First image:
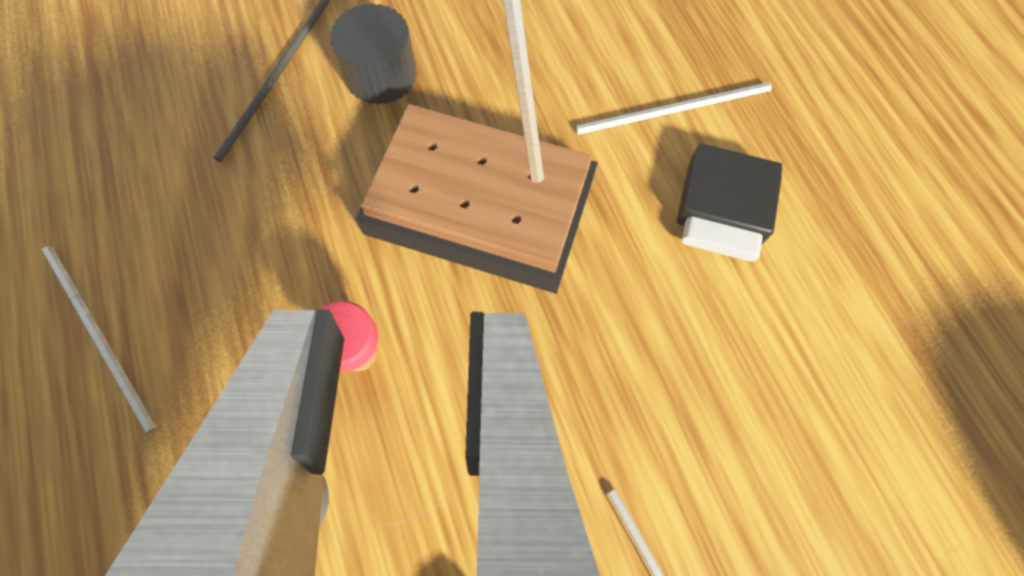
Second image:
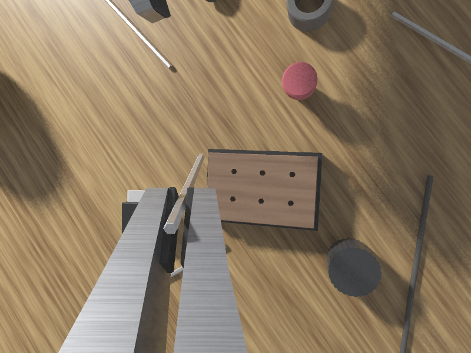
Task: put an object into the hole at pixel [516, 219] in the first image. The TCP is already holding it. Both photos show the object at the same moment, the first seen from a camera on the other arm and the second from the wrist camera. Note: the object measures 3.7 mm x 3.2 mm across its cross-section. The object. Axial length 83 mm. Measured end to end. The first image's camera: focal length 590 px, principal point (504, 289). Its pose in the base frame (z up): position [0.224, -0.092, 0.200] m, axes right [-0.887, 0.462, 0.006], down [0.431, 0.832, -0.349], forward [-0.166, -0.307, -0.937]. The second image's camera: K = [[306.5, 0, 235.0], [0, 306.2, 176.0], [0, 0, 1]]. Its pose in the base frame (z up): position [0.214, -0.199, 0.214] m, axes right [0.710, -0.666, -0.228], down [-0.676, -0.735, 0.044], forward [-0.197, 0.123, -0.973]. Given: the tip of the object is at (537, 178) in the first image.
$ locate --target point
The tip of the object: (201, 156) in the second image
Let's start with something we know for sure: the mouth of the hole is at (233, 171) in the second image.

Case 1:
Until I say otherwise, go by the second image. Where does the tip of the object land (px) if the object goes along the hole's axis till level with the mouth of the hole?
(223, 158)
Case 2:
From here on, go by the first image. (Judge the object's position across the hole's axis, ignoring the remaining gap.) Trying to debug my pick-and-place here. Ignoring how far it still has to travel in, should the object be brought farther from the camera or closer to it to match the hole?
Farther
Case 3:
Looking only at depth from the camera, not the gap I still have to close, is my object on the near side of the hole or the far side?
It's on the near side.
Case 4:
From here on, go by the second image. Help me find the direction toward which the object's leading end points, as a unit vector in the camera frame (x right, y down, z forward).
[-0.01, -0.28, 0.96]
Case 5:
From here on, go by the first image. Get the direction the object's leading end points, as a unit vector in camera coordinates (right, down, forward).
[0.15, 0.60, 0.78]
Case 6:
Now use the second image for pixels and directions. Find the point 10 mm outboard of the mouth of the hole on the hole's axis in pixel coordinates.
(230, 171)
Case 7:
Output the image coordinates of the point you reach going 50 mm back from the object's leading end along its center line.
(188, 187)
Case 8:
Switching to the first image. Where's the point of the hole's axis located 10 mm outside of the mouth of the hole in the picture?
(517, 204)
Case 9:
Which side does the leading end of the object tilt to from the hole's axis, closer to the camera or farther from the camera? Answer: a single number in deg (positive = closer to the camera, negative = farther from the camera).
16
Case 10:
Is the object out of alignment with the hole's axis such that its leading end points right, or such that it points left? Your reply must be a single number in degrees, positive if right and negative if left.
11
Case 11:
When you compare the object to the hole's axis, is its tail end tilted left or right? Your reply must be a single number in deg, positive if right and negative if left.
-11
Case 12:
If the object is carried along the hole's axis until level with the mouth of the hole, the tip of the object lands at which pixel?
(529, 246)
